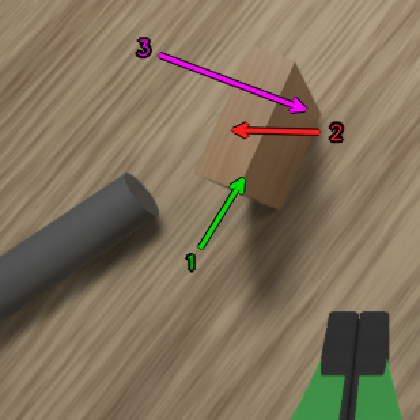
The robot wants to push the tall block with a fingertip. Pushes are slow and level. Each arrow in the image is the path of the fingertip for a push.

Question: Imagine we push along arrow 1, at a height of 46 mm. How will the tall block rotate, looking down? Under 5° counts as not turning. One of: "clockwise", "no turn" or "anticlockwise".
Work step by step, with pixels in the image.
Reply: The push goes from (200, 247) to (242, 180).
In the image, it goes mostly up.
The center of mass is at (268, 138).
The push's line passes through the center of mass.
Pushing up, through the center of mass, slides it with almost no turn.
Answer: no turn
